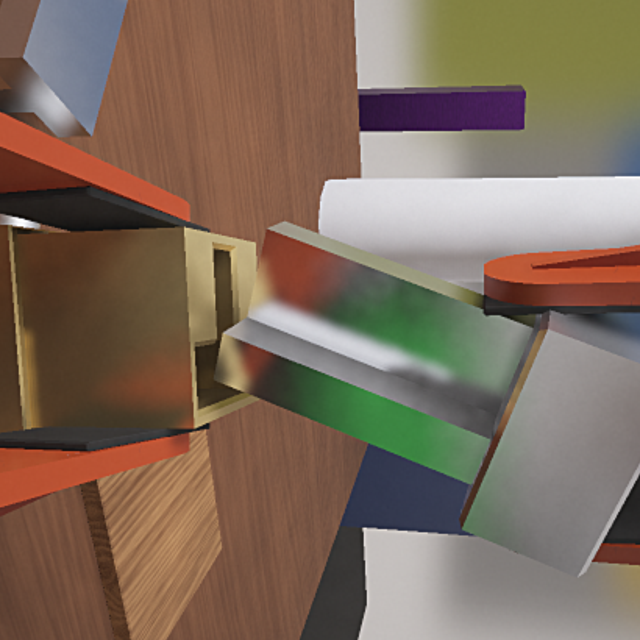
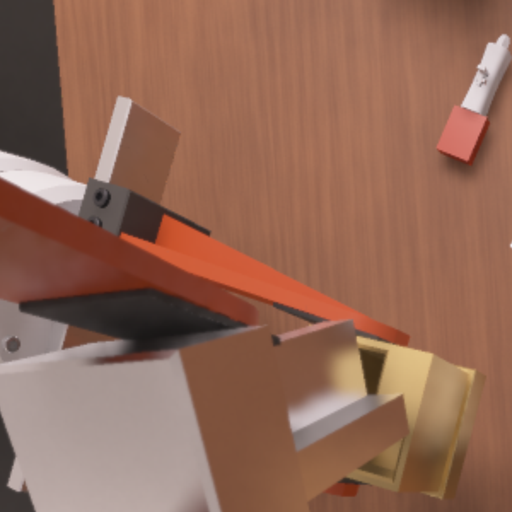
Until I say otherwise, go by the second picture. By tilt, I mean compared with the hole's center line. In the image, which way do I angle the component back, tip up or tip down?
Tip down
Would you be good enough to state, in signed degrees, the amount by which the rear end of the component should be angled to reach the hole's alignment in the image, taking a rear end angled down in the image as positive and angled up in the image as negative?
-22°
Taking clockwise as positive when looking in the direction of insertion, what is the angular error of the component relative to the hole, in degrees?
-16°
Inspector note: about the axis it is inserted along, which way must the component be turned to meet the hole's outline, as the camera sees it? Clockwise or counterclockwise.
clockwise
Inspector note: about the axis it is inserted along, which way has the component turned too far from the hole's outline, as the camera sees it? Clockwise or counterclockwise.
counterclockwise
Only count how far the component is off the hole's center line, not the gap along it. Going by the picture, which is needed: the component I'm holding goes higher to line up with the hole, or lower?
lower
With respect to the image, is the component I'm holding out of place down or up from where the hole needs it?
up
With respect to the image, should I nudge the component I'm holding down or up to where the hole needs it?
down
